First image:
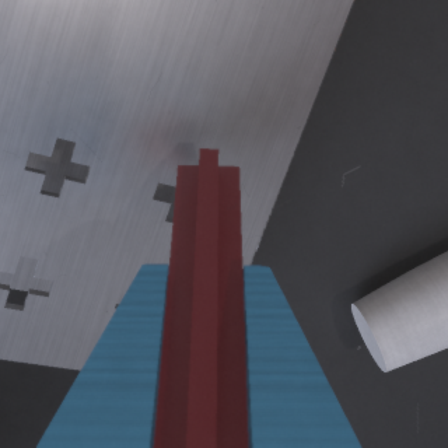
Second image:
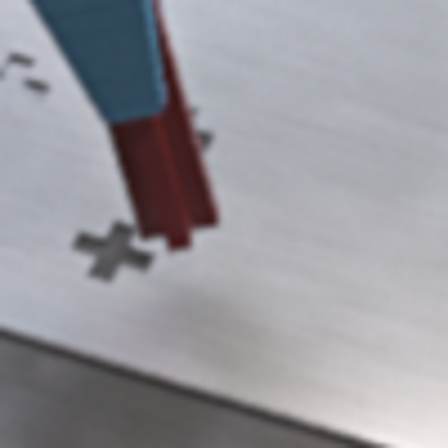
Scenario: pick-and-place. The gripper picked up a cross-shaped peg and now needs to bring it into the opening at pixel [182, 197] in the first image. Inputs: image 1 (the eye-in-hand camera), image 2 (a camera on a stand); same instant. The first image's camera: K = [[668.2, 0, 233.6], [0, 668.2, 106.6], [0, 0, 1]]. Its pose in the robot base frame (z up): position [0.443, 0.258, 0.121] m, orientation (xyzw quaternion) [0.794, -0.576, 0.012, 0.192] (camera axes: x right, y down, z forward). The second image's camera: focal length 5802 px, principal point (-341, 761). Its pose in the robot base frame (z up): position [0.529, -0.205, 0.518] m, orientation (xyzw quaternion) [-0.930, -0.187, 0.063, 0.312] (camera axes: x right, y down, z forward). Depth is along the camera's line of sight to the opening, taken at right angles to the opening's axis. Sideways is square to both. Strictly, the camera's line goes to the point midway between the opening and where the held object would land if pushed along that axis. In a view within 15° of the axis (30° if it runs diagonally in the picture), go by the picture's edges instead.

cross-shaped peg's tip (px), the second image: (180, 227)
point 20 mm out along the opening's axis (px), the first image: (208, 259)
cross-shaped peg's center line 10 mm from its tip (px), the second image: (159, 155)
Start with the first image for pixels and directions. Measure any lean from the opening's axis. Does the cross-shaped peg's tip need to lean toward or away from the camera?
It needs to lean away from the camera.
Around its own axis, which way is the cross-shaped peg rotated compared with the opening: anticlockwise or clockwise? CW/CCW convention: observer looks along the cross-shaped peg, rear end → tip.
anticlockwise
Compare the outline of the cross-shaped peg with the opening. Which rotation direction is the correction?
Clockwise
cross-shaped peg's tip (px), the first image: (208, 172)
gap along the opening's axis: 7.5 mm
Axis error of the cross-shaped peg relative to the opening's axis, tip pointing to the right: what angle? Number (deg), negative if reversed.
18.3
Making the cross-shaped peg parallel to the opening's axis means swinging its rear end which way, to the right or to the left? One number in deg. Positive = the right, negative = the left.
18.3
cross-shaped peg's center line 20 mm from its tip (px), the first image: (205, 277)
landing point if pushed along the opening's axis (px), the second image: (176, 271)
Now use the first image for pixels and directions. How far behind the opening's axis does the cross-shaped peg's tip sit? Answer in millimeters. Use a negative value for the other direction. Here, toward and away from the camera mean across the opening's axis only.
-5.6
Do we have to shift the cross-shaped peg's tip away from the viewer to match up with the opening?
yes
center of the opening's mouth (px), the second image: (113, 251)
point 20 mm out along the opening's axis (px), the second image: (124, 130)
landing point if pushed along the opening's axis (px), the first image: (198, 154)
